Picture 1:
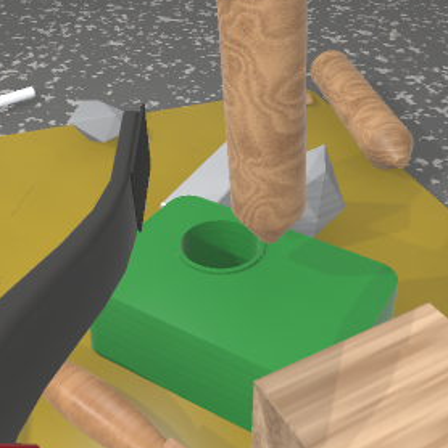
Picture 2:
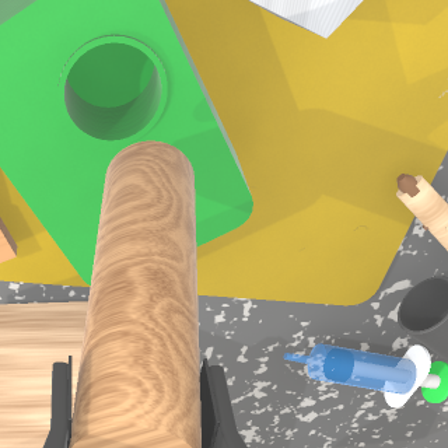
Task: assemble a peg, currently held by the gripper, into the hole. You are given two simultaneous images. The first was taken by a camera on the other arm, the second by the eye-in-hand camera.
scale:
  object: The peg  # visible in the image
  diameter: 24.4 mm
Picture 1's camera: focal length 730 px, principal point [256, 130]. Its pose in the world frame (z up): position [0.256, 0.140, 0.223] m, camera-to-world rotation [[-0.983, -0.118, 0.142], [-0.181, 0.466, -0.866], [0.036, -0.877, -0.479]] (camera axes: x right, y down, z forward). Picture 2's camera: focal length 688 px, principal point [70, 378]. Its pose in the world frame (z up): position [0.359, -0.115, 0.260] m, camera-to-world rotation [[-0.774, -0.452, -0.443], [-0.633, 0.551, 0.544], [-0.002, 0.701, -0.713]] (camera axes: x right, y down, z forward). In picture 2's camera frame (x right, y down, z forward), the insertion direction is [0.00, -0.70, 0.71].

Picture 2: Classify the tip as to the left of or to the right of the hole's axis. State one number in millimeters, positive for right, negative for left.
8.3
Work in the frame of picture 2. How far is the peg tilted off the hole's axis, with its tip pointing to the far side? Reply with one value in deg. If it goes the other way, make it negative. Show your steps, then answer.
If it were straight, the peg would be seen about 27° from end-on
It's seen about 29° from end-on
Its rear end leans 29 - 27 = 2° to the far side, so its tip points to the near side
Answer: -2
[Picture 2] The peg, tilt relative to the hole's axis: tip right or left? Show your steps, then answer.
Tip at [151, 154]
50 mm back along its center line: [145, 261]
If it were straight, that would be at [168, 254]
The difference has a component of 24.0 px left
At about 4.24 px/mm, that's 24.0 / 4.24 = 5.7 mm
Its rear end leans asin(5.7 / 50) = 7° that way, so its tip points right
Answer: Right
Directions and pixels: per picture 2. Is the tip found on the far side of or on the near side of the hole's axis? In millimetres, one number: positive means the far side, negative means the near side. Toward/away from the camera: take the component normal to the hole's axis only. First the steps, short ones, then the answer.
Picture 2: tip at [151, 154], hole at [112, 94]
Picture 1: tip at [269, 237], hole at [220, 243]
Let g be the gap along the axis, d the offset away from picture 2's camera, and s the offset to the right in picture 2
s ≈ 8.3 mm
In picture 2 it looks 17.6 mm out along the axis: 0.38 g + 0.92 d - 0.05 s = 17.6
In picture 1 it looks 2.1 mm out along the axis: 0.79 g - 0.48 d + 0.38 s = 2.1
Solving: g = 8.4 mm, d = 16.1 mm
Answer: 16.1
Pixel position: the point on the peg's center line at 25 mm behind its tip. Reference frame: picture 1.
[267, 178]
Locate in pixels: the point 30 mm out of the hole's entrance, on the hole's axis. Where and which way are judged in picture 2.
[117, 142]
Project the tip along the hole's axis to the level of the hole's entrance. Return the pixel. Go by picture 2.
[148, 141]
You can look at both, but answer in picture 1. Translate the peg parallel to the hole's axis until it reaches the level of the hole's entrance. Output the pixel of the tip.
[268, 257]
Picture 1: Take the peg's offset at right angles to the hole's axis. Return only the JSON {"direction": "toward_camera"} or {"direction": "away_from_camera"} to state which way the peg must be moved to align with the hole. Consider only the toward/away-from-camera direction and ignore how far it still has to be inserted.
{"direction": "away_from_camera"}
